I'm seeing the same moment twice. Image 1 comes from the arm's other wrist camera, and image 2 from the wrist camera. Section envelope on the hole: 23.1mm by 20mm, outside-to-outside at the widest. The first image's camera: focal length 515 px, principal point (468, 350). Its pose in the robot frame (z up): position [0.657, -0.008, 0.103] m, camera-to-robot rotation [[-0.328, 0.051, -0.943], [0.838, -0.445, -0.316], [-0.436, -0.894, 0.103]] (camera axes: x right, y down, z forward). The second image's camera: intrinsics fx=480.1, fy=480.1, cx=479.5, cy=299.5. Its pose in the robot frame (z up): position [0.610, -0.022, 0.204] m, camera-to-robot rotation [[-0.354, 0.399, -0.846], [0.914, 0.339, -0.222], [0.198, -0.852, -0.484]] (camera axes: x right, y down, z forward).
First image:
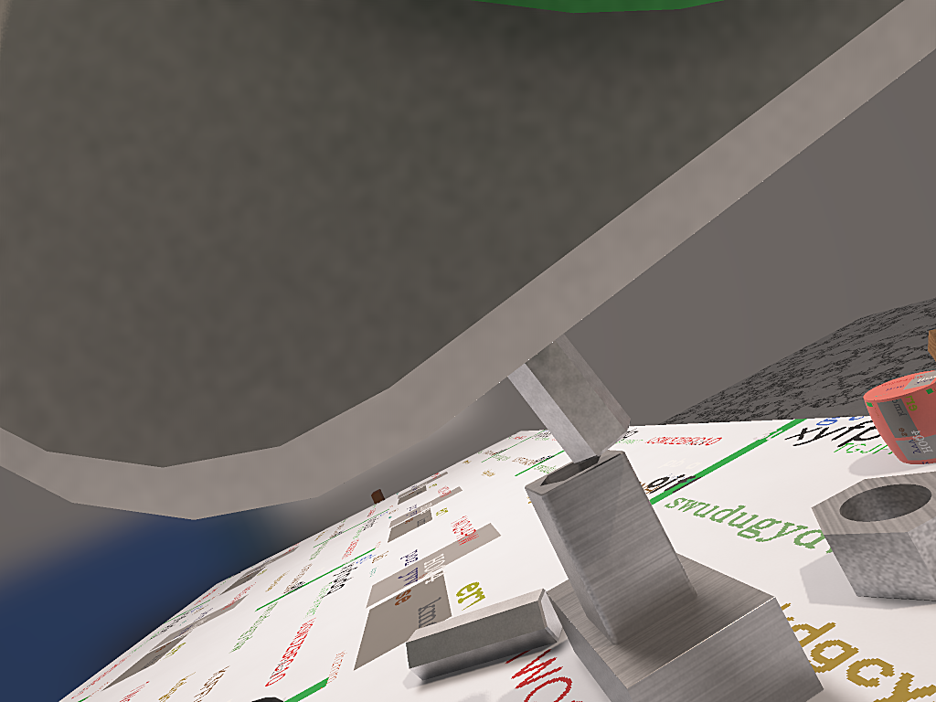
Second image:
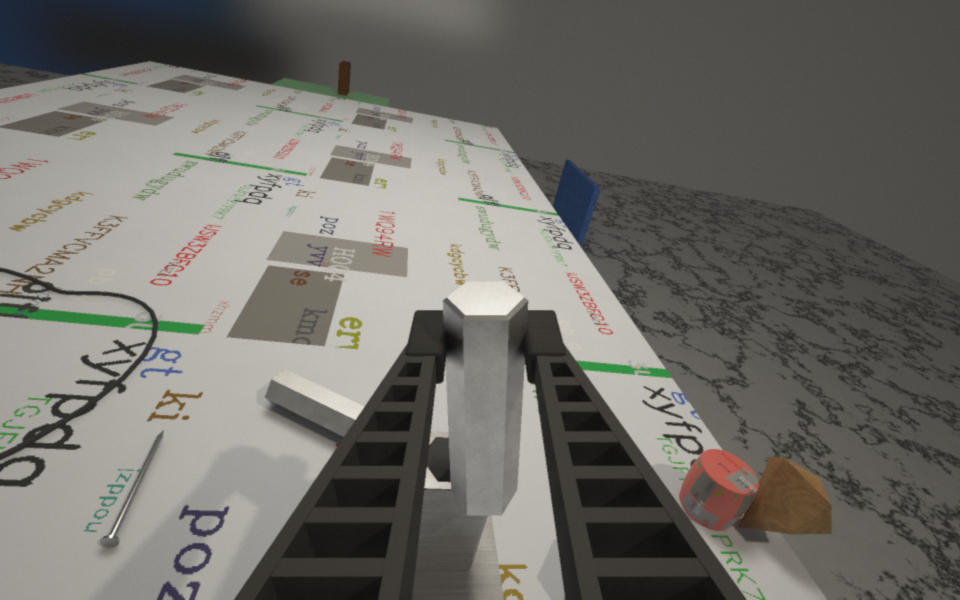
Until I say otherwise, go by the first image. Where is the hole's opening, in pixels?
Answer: (571, 469)
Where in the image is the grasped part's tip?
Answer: (604, 443)
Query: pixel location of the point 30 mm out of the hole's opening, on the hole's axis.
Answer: (529, 385)
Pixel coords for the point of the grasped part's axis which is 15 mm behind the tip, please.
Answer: (572, 402)
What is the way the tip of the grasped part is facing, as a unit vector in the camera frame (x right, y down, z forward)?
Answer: [0.61, 0.79, -0.09]
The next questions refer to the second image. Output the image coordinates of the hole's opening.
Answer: (452, 458)
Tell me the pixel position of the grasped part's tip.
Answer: (484, 491)
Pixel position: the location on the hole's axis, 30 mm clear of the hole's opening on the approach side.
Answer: (468, 395)
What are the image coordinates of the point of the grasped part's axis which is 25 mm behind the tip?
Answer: (484, 435)
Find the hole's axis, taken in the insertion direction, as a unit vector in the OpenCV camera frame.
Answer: [-0.20, 0.85, 0.48]
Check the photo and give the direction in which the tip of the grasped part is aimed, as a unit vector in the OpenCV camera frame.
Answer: [0.00, 0.87, 0.50]
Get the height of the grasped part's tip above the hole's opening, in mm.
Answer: 5
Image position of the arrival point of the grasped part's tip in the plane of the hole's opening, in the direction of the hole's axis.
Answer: (480, 502)
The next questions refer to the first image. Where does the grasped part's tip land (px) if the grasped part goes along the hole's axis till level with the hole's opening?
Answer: (613, 460)
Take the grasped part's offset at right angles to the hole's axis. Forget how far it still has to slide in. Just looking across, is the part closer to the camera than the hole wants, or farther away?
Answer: closer
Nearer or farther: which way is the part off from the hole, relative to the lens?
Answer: Nearer
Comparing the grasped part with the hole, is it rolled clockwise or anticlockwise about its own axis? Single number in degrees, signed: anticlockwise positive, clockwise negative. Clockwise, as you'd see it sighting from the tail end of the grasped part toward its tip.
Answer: -7
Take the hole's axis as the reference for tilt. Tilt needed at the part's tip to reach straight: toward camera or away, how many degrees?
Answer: Toward, 2°
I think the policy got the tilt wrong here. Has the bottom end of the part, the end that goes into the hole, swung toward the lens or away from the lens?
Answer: away
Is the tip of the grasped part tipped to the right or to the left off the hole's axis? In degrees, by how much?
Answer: 11° right
